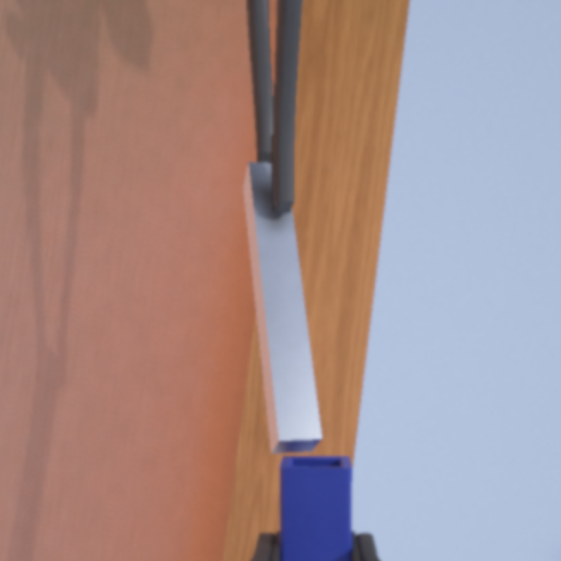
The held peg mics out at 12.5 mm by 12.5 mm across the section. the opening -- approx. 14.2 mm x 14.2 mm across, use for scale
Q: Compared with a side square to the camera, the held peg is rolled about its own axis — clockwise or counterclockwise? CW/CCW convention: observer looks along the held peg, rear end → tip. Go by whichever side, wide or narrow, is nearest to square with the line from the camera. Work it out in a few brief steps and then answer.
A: Across its tip, its midline runs from [275, 447] to [316, 445]
Square to the camera, that would run from [274, 448] to [317, 443]
So it's rolled about 14° counterclockwise
So: counterclockwise

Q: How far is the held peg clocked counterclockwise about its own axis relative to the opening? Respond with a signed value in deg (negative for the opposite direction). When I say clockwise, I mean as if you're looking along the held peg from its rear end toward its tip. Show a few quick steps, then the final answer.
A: Across its tip, its midline runs from [275, 447] to [316, 445]
Matched to the opening, that would run from [274, 449] to [317, 443]
So it's rolled about 16° counterclockwise
So: 16

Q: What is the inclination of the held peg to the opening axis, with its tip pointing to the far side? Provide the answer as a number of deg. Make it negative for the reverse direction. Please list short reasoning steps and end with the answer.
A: If it were straight, the held peg would be seen about 81° from end-on
It's seen about 107° from end-on
Its rear end leans 107 - 81 = 26° to the far side, so its tip points to the near side
So: -26

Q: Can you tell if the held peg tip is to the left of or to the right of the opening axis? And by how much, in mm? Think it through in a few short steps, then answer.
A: Tip at [296, 446], opening at [315, 461]
Gap along the axis ≈ 3.9 mm
Pushed straight in, it lands at [296, 459]
Its miss has a component of 19.9 px left
Scale that way ≈ 3.45 px/mm
Offset = 19.9 / 3.45 = 5.8 mm
So: left, 5.8 mm

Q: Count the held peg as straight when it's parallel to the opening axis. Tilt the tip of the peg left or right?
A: Left

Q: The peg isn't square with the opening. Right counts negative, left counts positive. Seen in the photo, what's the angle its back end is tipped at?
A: 7°
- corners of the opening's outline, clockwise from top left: [292, 457], [339, 457], [341, 466], [290, 466]
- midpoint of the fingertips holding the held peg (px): [274, 217]
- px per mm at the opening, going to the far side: 0.6
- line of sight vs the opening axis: 80 deg
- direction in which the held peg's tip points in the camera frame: [0.11, 0.95, -0.29]
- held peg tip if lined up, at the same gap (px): [316, 448]
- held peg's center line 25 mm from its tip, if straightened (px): [295, 360]
